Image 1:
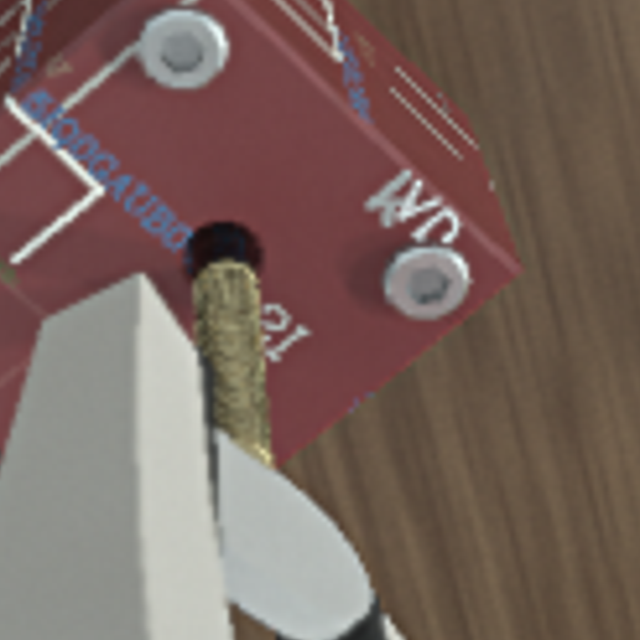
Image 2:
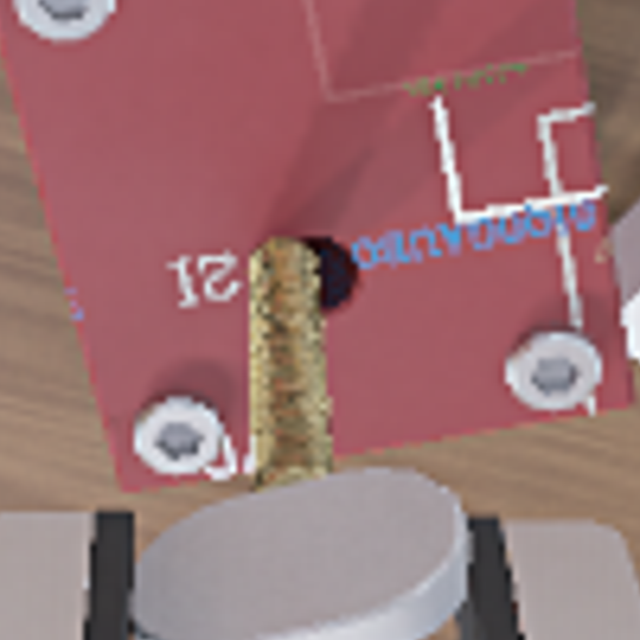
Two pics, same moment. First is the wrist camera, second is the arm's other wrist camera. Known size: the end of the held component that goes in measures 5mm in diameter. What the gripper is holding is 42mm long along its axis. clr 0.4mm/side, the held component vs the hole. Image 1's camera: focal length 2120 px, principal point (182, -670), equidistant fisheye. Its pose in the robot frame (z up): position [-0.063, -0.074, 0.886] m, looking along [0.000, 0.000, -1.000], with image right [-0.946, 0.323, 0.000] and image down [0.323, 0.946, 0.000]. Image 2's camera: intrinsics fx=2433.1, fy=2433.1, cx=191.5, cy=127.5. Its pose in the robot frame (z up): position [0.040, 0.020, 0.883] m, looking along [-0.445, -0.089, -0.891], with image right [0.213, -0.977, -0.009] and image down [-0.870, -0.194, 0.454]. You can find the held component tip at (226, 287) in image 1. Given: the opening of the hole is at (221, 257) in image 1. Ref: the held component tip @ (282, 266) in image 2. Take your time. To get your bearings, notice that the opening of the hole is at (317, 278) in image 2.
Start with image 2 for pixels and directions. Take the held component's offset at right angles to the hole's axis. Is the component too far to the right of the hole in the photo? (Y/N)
N
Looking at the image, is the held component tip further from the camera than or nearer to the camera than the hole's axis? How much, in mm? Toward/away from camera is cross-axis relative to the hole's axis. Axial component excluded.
1.2 mm nearer
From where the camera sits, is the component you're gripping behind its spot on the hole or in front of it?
In front
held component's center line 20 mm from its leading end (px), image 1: (231, 411)
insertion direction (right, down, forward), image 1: [0.00, 0.00, 1.00]
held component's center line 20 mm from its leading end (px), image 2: (290, 428)
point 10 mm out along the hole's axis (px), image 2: (322, 355)
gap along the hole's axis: 0.2 mm
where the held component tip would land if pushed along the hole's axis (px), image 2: (282, 265)
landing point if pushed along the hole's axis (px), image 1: (226, 287)
